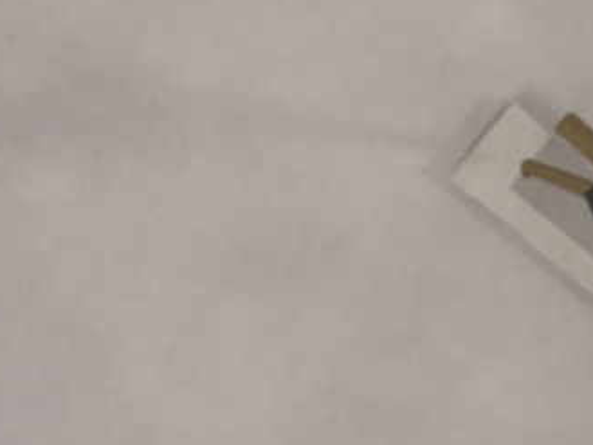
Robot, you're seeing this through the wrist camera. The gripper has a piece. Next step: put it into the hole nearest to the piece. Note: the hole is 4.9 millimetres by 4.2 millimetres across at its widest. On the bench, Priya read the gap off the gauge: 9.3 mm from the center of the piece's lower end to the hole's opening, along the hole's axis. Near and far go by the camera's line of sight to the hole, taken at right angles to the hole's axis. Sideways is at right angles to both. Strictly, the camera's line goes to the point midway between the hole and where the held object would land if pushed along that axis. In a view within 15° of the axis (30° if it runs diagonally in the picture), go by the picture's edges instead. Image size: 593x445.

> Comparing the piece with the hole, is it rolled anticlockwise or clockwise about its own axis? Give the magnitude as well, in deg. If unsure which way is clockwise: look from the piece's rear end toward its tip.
Hard to tell from this view: probably between 4 degrees clockwise and 25 degrees anticlockwise. I'd look again from closer, or from another side.

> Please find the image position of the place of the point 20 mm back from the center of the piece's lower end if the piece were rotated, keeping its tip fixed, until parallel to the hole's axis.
(550, 178)

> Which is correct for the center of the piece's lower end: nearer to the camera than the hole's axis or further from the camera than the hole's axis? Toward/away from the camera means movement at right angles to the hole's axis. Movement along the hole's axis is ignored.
nearer

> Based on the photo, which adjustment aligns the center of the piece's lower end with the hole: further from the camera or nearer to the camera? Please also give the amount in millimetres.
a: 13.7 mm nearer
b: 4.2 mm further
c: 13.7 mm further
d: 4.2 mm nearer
b

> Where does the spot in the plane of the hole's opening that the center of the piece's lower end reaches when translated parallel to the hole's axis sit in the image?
(518, 160)

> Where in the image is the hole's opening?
(528, 170)

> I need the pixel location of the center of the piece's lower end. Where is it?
(527, 165)

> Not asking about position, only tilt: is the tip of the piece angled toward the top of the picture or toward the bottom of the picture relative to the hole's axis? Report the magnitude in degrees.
down, 3 degrees

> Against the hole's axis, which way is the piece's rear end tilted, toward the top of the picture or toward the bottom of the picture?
up

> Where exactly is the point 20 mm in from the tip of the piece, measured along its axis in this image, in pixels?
(553, 176)

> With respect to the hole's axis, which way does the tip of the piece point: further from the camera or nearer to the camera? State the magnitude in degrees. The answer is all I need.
nearer, 1 degree

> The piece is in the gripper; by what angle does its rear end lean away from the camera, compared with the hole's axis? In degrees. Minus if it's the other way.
1

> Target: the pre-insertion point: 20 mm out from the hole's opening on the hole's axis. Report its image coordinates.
(550, 182)
